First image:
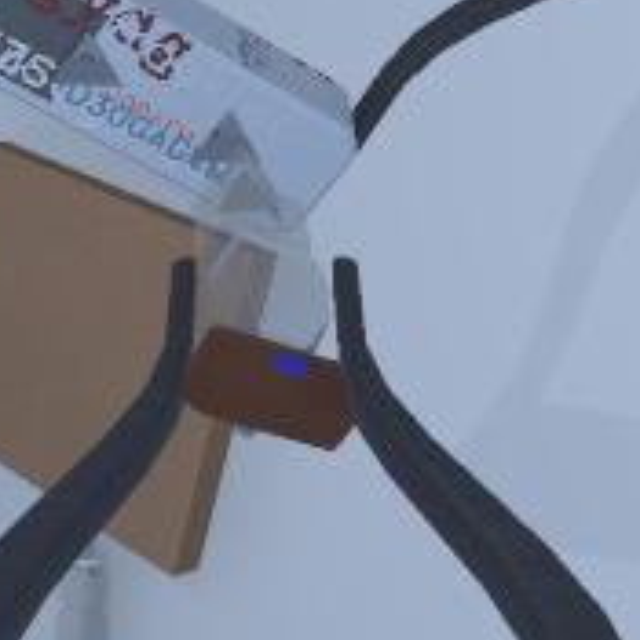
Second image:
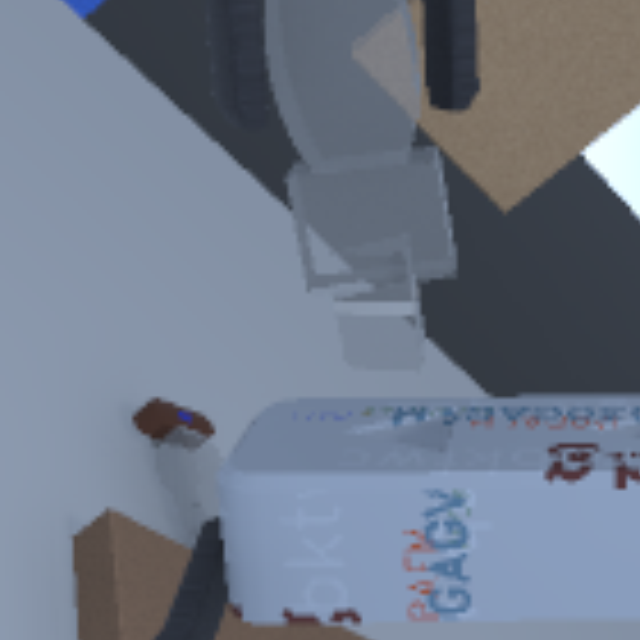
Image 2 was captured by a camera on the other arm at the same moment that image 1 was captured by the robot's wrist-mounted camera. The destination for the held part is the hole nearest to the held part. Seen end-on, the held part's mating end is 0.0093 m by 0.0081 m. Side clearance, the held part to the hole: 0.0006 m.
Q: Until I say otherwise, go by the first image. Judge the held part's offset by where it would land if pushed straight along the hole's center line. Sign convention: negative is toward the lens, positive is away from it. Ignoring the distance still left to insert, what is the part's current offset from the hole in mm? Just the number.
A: -2
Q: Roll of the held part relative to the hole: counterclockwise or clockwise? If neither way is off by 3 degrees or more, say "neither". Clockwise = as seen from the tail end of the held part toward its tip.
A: counterclockwise
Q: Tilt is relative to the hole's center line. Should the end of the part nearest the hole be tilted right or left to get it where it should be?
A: right
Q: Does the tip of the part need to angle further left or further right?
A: Further right
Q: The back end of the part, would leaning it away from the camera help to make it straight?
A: No
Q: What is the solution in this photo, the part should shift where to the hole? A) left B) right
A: A
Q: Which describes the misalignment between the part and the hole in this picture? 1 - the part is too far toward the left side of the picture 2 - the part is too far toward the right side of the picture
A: 2
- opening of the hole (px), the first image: (227, 147)
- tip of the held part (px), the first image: (241, 167)
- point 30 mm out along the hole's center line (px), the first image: (226, 260)
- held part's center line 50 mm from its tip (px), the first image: (279, 409)
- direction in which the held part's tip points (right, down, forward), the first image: [-0.13, -0.56, 0.82]
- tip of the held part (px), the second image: (399, 362)
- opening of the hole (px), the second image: (416, 429)
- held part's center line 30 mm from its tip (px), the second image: (348, 70)
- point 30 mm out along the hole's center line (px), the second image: (399, 150)
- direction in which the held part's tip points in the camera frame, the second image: [0.09, 0.94, 0.33]
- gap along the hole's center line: 8 mm
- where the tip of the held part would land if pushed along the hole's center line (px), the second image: (404, 438)
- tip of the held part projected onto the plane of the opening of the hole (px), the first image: (241, 139)
